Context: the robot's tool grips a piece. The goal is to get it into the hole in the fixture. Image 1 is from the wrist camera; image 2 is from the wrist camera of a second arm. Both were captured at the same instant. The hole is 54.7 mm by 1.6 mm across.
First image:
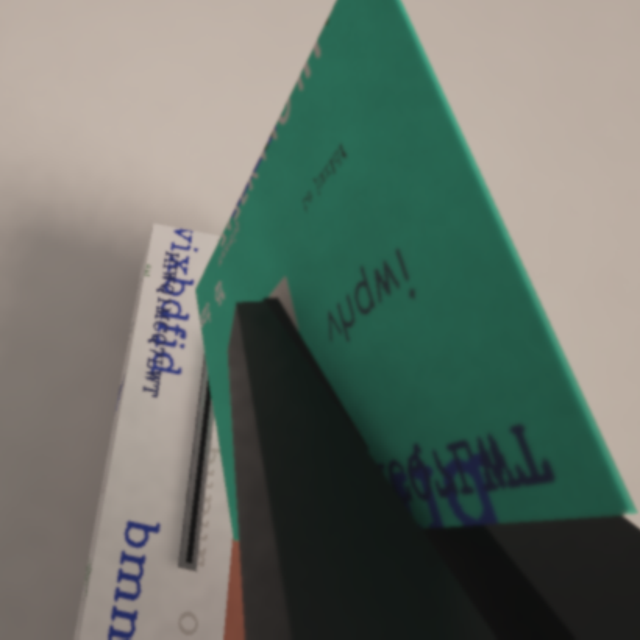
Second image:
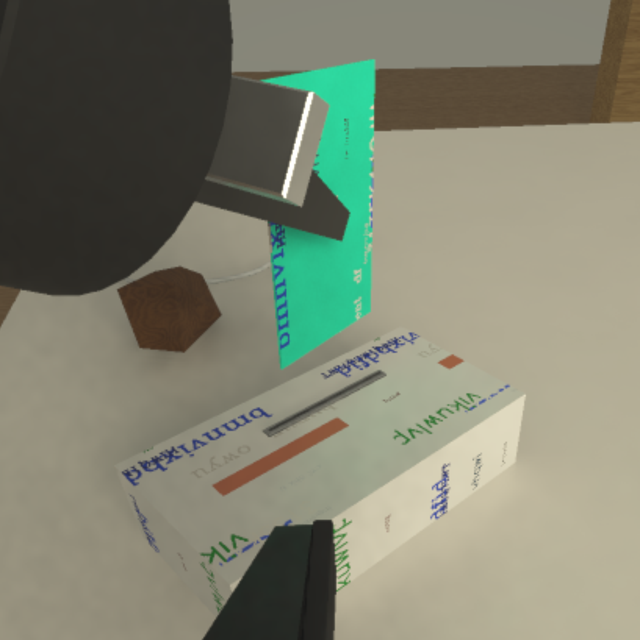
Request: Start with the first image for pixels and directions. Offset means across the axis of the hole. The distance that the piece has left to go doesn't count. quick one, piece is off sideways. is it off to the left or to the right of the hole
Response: to the left
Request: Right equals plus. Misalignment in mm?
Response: -2 mm
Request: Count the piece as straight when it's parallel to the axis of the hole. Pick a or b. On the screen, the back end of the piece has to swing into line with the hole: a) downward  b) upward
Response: a
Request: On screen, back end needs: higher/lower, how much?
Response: Lower, 3°
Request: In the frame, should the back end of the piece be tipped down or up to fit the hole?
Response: down
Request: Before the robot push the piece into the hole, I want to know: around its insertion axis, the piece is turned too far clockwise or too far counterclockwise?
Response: Too far counterclockwise
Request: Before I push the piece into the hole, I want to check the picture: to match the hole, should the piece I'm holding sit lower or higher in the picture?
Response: lower
